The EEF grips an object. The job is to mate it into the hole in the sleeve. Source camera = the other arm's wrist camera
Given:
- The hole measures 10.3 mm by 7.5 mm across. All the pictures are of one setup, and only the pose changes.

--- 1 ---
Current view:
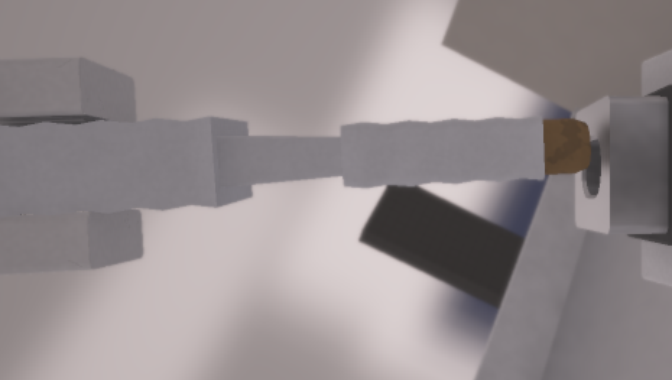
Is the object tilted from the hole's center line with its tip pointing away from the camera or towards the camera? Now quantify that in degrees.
1 deg away
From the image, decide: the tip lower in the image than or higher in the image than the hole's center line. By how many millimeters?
3 mm higher
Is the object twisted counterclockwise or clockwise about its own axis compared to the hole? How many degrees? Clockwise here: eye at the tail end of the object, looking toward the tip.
4 deg clockwise
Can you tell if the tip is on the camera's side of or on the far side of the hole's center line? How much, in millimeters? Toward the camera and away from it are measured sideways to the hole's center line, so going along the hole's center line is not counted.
1 mm to the camera's side
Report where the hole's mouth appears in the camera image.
(590, 167)

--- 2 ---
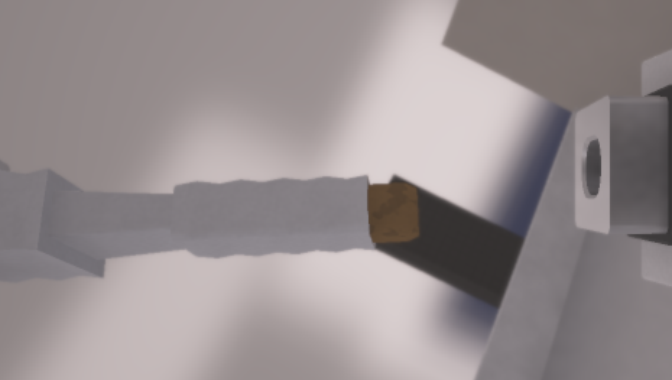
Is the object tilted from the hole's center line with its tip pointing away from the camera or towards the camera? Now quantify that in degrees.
0 deg
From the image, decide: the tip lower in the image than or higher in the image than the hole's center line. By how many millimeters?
6 mm lower
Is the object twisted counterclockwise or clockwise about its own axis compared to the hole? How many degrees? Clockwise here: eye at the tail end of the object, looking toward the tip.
18 deg counterclockwise
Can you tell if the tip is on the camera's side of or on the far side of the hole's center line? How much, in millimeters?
6 mm to the far side
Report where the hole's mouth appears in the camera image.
(590, 167)

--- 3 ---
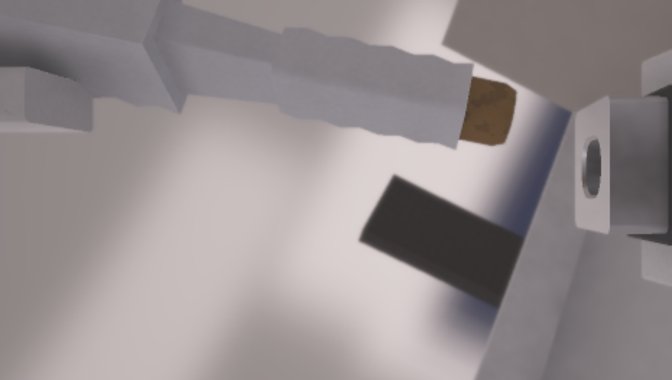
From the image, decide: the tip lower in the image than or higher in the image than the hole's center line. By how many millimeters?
7 mm higher
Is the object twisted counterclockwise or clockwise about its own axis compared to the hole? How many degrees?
23 deg counterclockwise
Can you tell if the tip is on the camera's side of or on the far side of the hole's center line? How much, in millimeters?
3 mm to the far side
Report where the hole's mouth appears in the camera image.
(590, 167)

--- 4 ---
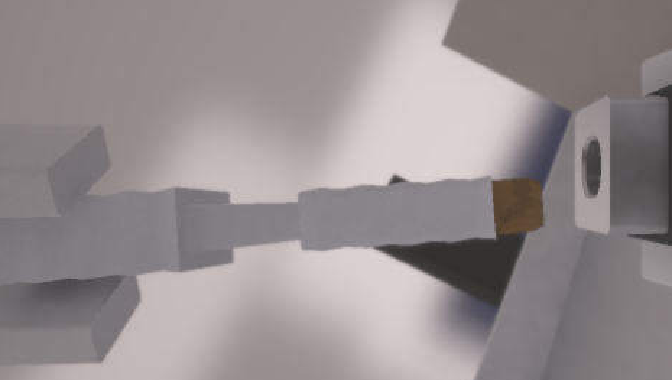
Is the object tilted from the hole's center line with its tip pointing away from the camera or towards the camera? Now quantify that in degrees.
5 deg towards
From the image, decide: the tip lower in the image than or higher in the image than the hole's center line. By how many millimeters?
5 mm lower
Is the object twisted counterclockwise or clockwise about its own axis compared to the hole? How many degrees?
2 deg counterclockwise
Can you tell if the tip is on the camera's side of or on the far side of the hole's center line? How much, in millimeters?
0 mm
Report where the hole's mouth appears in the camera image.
(590, 167)

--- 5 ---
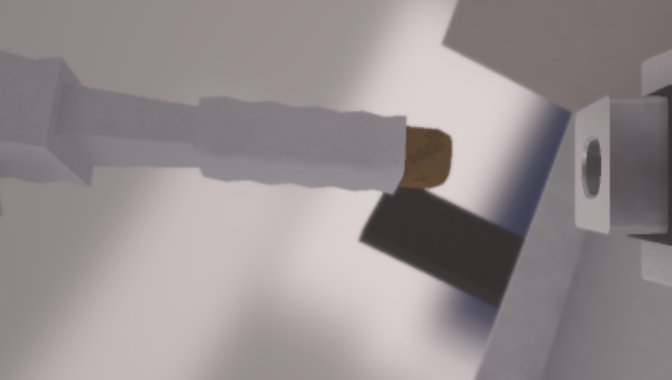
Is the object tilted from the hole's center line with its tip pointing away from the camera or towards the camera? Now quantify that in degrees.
9 deg away
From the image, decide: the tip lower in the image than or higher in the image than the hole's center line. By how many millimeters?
1 mm higher
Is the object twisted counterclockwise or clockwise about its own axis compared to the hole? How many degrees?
14 deg counterclockwise
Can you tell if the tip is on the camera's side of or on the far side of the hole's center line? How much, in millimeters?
3 mm to the far side
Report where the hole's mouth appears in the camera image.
(590, 167)

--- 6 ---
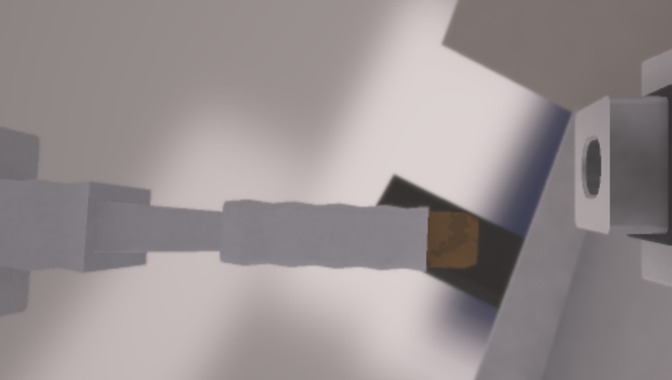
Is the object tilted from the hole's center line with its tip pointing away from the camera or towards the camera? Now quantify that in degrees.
0 deg
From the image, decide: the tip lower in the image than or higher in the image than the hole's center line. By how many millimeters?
10 mm lower
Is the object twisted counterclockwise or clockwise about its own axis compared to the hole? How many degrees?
3 deg counterclockwise
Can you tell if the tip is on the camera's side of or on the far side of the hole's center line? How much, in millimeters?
0 mm
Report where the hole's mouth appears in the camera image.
(590, 167)

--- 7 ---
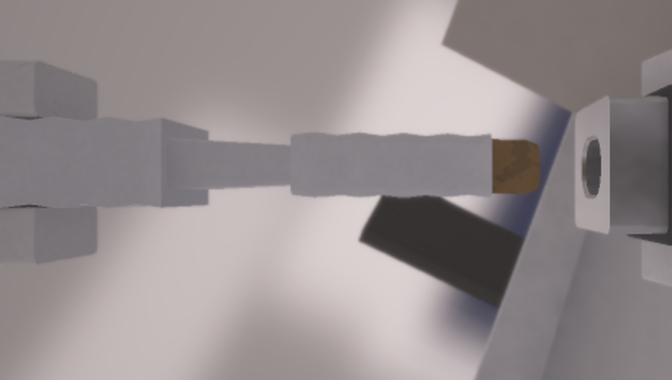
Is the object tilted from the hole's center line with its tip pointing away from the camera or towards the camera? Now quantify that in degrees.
0 deg
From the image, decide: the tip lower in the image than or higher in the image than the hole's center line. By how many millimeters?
0 mm
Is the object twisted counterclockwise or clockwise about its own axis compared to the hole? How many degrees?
0 deg
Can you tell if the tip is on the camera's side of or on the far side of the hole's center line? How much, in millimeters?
0 mm
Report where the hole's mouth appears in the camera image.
(590, 167)

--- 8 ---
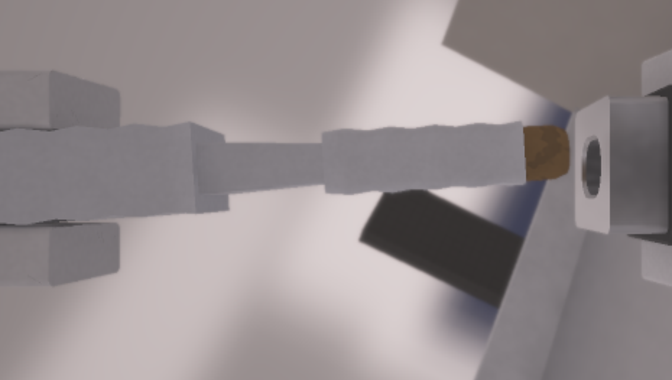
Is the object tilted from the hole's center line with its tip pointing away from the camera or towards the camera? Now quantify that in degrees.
4 deg away
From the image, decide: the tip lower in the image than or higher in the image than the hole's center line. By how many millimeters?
2 mm higher
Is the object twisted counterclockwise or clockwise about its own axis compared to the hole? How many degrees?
0 deg
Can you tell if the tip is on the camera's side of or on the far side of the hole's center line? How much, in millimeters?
0 mm
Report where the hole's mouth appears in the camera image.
(590, 167)
